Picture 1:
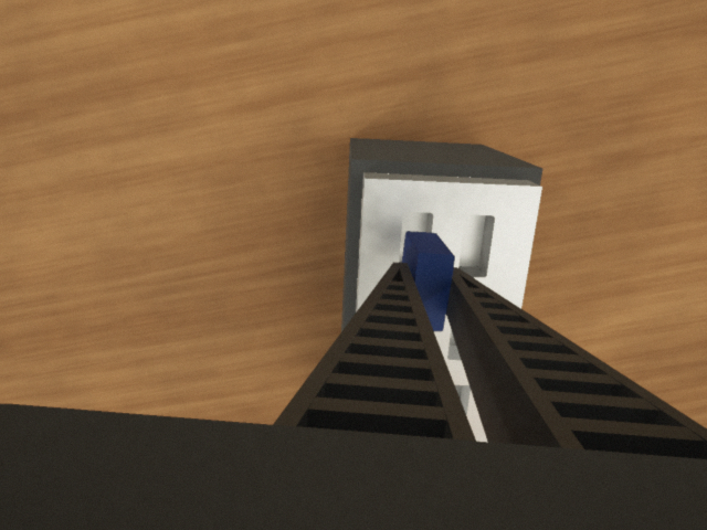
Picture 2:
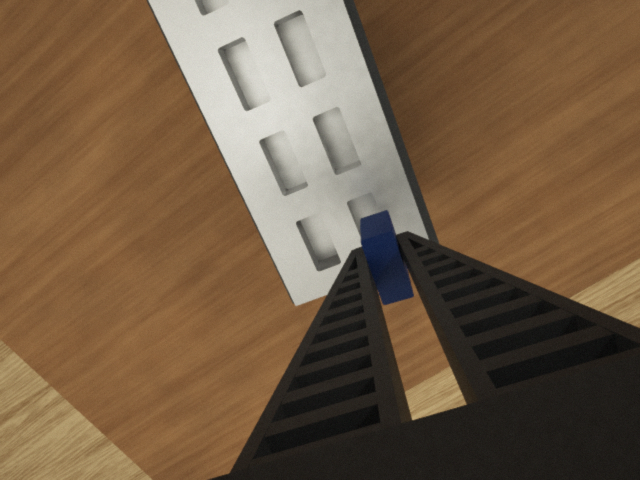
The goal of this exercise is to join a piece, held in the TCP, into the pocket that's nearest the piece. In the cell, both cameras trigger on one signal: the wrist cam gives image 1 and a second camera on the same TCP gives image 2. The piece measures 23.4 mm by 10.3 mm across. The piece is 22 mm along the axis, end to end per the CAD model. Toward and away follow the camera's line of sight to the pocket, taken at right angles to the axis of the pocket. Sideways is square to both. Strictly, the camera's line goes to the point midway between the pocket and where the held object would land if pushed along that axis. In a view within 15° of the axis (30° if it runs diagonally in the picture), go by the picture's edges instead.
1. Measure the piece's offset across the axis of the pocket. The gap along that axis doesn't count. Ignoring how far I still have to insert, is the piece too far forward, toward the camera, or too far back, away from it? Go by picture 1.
It's too far forward.
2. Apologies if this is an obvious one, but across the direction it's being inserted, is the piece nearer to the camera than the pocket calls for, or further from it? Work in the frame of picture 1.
nearer
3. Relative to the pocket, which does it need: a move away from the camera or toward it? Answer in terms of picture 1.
away
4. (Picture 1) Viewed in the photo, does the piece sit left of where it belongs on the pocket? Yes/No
Yes
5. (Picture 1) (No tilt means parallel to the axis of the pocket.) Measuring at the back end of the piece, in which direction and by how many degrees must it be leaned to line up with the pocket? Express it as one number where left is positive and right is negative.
+3°
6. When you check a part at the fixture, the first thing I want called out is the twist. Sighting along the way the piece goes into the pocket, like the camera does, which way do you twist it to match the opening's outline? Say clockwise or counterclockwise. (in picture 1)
counterclockwise
